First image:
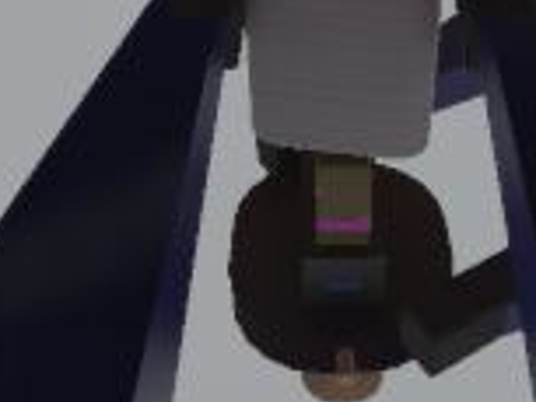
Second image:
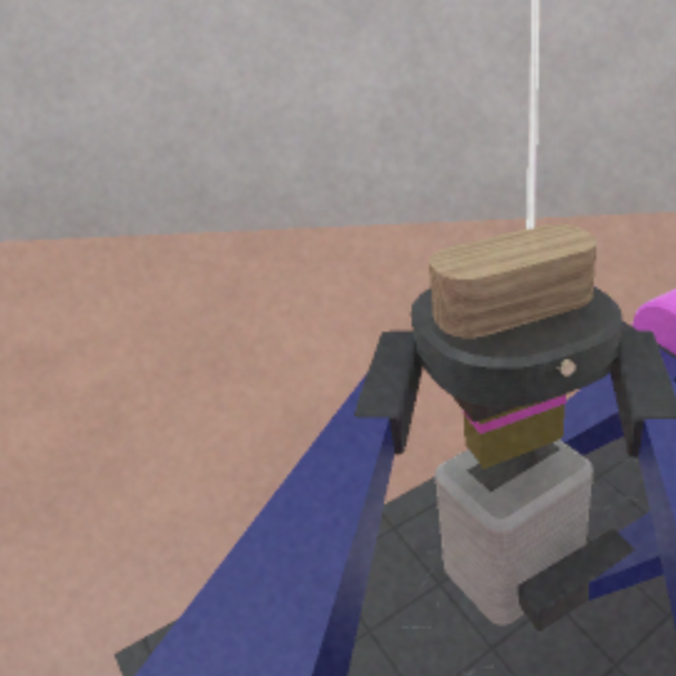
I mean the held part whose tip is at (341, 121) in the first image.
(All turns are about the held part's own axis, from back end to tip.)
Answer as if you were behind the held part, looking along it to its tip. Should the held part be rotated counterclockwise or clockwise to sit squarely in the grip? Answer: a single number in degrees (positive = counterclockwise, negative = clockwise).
-30

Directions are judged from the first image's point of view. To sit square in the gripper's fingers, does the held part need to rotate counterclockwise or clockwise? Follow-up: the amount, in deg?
counterclockwise, 30°

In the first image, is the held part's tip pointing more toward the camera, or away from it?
toward

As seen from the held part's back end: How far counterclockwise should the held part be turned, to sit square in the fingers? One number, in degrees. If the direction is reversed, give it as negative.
-30

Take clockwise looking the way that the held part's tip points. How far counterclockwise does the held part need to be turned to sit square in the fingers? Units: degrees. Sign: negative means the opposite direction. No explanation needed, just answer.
-30
